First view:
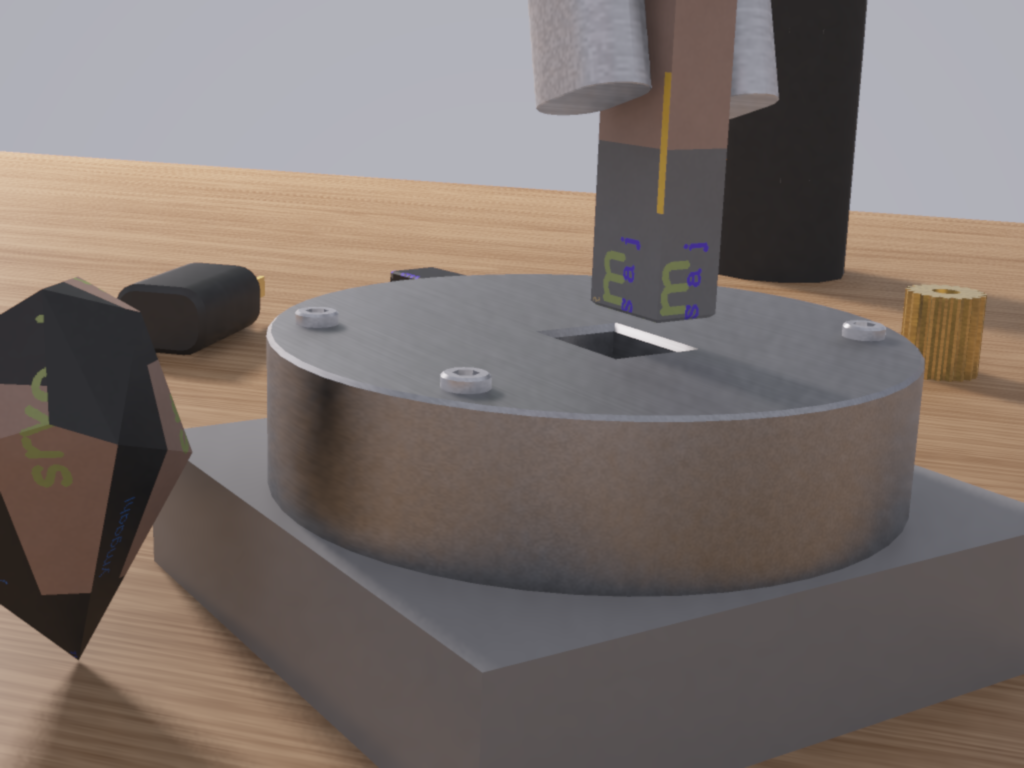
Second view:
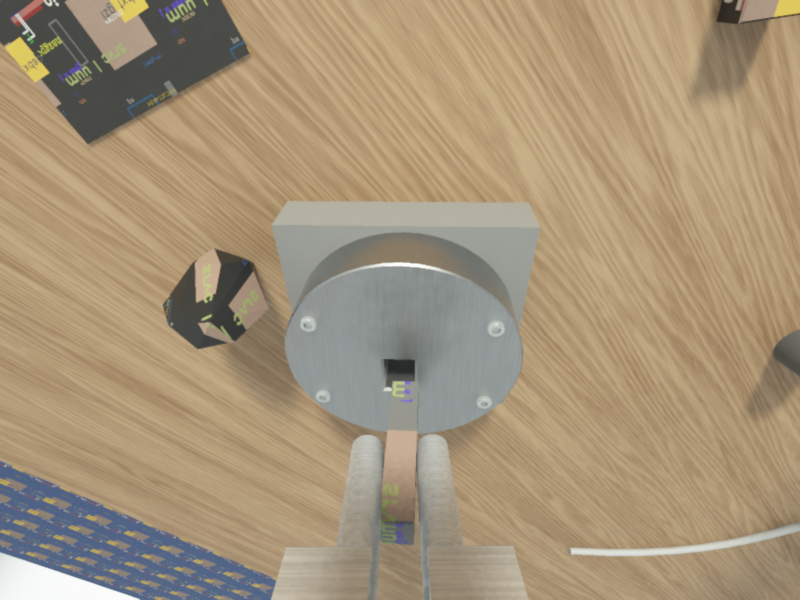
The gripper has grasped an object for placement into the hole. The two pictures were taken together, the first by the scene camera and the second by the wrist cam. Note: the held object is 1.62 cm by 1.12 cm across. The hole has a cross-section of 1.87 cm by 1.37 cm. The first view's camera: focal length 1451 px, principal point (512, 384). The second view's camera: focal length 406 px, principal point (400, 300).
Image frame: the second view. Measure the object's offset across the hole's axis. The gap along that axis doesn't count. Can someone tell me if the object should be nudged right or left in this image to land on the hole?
It should be nudged left.
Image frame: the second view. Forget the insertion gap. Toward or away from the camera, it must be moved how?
Toward the camera
